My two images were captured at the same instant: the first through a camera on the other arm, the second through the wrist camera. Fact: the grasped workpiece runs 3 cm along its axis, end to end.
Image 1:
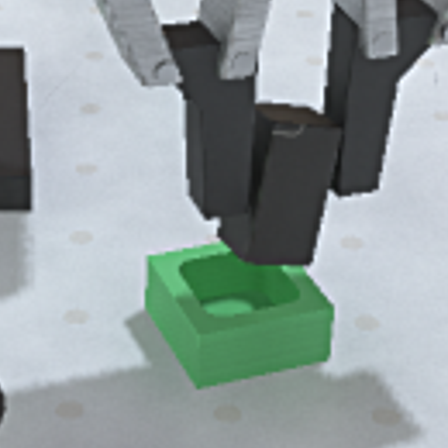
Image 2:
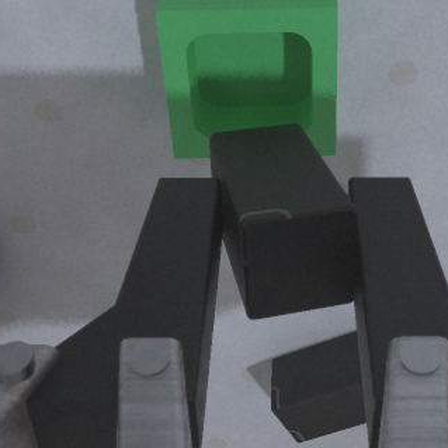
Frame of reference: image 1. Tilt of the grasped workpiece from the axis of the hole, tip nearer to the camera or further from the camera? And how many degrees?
15 degrees nearer

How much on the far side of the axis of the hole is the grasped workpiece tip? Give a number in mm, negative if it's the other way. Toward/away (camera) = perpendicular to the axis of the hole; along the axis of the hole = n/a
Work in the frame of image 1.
-7

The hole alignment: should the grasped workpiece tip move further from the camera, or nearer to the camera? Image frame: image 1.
further

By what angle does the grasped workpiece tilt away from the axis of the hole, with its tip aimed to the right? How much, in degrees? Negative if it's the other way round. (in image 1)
-8

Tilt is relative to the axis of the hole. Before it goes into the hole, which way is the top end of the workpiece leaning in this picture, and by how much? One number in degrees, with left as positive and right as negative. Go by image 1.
-8°

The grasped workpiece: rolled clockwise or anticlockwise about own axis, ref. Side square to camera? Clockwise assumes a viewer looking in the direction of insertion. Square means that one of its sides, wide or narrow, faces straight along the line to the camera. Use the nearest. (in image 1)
anticlockwise

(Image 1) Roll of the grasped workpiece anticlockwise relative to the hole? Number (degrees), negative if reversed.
-1

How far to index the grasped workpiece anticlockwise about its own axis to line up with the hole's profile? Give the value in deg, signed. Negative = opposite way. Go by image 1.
1
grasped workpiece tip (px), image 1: [263, 252]
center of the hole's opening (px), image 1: [238, 280]
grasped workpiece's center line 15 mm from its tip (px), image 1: [278, 183]
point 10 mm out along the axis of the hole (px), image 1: [240, 241]
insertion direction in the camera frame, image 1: [-0.02, 0.87, 0.49]
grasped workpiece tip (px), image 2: [257, 169]
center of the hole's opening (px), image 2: [251, 87]
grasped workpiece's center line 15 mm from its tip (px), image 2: [277, 211]
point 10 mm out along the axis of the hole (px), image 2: [248, 118]
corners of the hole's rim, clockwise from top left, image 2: [183, 34], [312, 31], [312, 137], [195, 139]
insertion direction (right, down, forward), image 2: [-0.01, -0.54, 0.84]
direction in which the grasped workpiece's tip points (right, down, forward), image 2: [-0.24, -0.37, 0.90]
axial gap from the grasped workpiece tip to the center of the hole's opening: 13 mm
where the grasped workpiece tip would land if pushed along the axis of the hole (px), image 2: [259, 127]
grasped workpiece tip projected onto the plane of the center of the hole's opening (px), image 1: [259, 302]

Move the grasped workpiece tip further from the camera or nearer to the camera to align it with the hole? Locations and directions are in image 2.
nearer

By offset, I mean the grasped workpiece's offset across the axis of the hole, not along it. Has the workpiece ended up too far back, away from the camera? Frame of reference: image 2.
Yes
